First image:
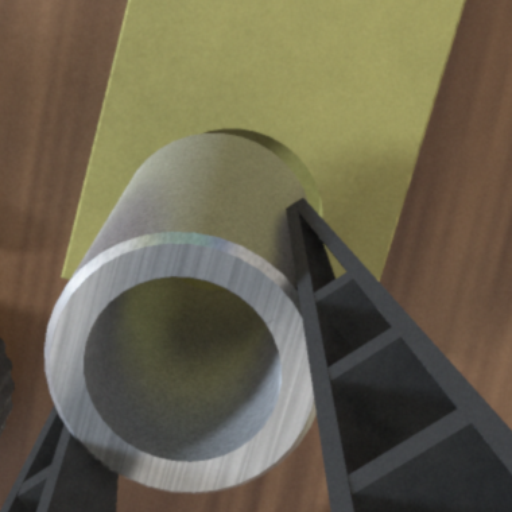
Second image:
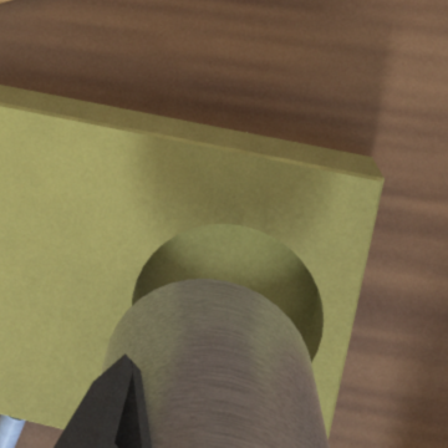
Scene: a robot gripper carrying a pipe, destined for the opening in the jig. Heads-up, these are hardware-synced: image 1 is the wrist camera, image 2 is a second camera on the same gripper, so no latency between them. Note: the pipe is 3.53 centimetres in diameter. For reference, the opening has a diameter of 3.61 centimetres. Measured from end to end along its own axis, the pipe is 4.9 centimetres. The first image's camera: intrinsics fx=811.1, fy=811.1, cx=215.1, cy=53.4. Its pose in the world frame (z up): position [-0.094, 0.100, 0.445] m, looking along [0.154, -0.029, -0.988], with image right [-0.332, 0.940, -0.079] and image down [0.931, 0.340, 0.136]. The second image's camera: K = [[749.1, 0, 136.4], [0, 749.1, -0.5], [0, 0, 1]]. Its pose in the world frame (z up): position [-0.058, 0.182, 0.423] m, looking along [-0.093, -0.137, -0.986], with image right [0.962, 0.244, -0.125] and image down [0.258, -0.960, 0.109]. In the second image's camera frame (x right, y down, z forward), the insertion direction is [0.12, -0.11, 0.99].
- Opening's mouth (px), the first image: (232, 215)
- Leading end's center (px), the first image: (215, 226)
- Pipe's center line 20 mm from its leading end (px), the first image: (204, 273)
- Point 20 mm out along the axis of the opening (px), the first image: (226, 253)
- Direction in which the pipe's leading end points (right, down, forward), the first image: [0.09, -0.16, 0.98]
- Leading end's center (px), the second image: (207, 377)
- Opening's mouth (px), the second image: (226, 315)
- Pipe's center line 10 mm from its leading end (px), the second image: (206, 417)
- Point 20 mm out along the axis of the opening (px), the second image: (225, 380)
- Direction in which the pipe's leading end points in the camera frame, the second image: [0.10, -0.11, 0.99]
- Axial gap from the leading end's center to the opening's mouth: 15.8 mm
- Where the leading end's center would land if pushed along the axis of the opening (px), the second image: (209, 327)
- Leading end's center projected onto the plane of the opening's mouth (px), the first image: (221, 199)

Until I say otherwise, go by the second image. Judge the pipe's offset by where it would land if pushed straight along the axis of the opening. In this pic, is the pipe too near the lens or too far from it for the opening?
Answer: Too far

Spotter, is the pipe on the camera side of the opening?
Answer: No

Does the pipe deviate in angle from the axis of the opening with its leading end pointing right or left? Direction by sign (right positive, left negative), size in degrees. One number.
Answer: -1

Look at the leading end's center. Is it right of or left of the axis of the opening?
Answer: Left

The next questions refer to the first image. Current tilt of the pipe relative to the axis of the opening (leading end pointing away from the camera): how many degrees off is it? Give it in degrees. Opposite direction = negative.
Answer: -1

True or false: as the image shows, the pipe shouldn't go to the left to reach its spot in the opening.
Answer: True
